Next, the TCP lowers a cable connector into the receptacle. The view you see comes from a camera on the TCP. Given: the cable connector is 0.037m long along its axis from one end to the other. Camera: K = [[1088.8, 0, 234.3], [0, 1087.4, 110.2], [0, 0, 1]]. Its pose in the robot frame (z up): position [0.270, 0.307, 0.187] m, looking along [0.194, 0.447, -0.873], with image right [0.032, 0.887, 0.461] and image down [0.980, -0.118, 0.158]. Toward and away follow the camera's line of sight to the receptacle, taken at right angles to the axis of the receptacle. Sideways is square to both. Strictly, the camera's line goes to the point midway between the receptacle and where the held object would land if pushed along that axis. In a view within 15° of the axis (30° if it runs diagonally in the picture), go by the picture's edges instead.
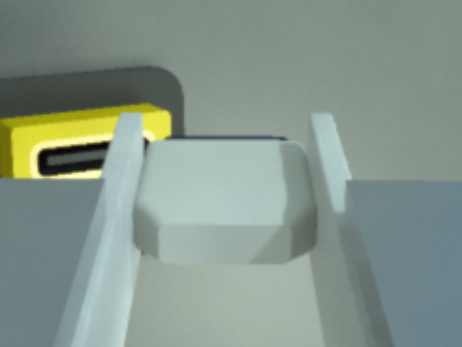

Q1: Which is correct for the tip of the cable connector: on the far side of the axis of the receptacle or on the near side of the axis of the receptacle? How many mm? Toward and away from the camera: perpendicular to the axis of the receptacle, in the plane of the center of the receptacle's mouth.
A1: far side, 10.2 mm

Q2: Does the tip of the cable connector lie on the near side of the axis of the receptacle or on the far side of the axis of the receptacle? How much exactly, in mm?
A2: far side, 10.2 mm

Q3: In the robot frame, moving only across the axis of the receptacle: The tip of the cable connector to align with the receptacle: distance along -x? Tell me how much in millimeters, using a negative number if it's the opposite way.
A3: -3.6

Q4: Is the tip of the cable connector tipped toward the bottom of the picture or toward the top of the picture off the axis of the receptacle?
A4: up

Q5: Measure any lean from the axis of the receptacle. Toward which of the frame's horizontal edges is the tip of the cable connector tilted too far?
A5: Toward the top edge

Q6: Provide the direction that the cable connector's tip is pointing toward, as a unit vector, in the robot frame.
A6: [-0.10, 0.46, -0.88]

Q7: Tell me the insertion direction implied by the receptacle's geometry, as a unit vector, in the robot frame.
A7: [0.00, 0.00, -1.00]

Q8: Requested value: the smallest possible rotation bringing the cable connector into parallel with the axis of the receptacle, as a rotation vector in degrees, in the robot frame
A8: [-27, -6, 0]

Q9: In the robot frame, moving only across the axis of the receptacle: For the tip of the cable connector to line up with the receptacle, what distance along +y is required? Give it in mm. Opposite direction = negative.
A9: -14.2

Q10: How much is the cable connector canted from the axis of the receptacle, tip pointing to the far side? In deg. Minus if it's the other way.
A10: +21

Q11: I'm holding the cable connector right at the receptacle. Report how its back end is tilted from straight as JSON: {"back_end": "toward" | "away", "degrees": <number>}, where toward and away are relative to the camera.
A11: {"back_end": "toward", "degrees": 21}

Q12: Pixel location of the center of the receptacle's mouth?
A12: x=95, y=156

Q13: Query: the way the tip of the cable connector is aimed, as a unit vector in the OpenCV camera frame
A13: [-0.01, -0.29, 0.96]

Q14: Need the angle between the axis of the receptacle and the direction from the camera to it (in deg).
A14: 23 degrees

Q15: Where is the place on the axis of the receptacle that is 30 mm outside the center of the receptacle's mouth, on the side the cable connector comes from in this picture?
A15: x=164, y=195

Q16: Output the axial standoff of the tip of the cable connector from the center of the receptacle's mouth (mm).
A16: 22.6 mm

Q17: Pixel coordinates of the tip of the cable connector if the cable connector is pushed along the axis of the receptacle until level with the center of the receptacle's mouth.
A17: x=168, y=126

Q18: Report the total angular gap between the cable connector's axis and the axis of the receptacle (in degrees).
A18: 28 degrees
